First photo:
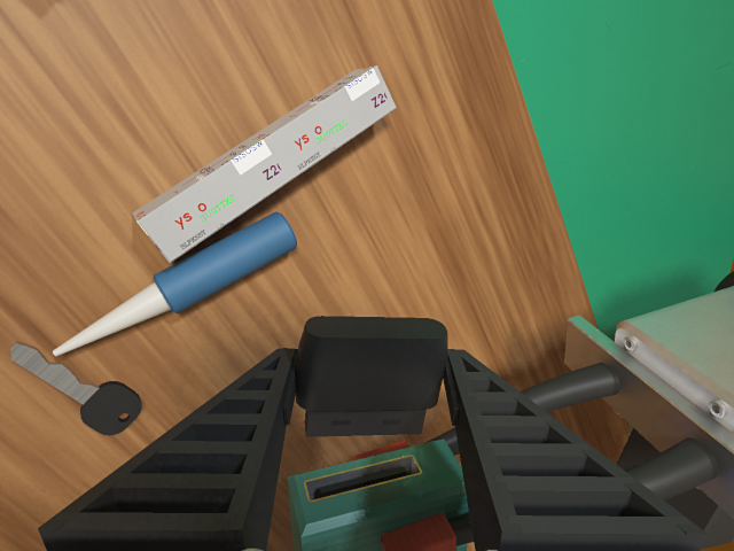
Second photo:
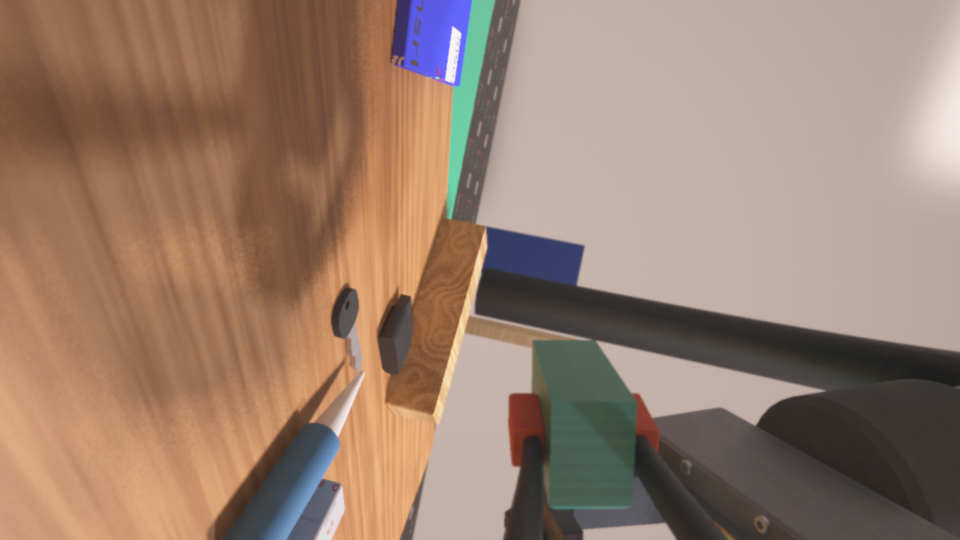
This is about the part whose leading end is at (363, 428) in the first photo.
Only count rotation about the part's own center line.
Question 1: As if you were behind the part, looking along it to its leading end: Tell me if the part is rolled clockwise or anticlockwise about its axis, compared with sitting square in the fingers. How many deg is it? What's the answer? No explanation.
9° anticlockwise

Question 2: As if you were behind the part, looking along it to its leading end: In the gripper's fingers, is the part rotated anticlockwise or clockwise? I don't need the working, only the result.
anticlockwise

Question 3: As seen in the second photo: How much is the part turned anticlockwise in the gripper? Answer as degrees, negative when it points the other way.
-9

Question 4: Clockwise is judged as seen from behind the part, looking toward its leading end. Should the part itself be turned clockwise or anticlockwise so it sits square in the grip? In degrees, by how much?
9° clockwise
